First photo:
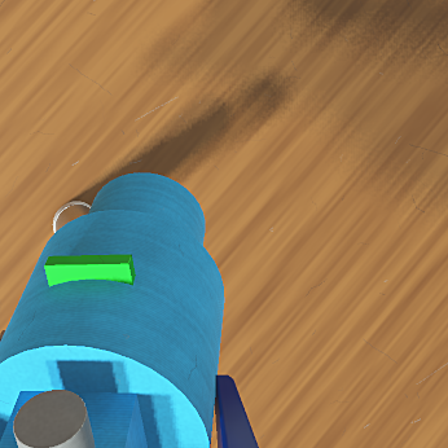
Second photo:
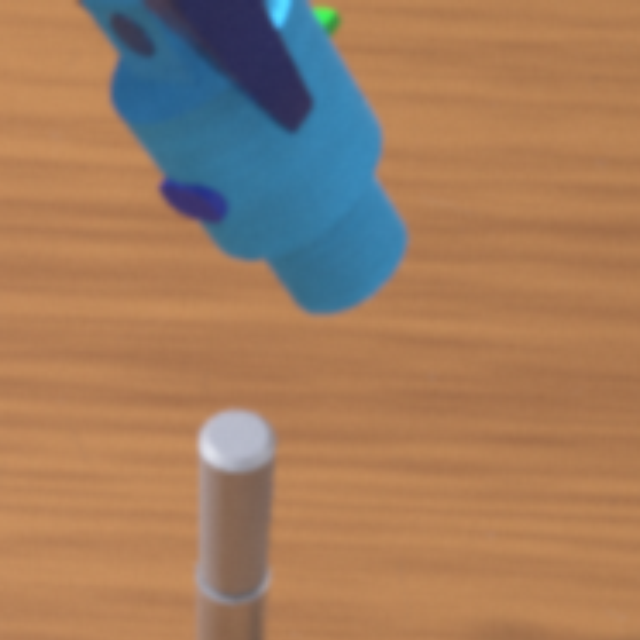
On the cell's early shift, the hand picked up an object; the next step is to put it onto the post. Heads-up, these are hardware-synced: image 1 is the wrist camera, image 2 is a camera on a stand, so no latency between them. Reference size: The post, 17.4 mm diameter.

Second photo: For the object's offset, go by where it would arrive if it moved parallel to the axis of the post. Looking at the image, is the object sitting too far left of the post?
No
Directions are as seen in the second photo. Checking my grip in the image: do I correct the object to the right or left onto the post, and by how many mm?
Left, 21.1 mm
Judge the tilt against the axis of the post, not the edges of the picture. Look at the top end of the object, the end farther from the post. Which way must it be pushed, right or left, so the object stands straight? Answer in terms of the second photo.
Right
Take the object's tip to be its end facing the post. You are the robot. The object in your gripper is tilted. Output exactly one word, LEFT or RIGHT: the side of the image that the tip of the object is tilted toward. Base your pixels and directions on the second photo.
RIGHT
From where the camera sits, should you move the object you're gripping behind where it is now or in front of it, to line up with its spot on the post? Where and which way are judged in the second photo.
In front
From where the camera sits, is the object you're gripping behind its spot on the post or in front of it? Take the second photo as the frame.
Behind
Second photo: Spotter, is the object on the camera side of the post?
No
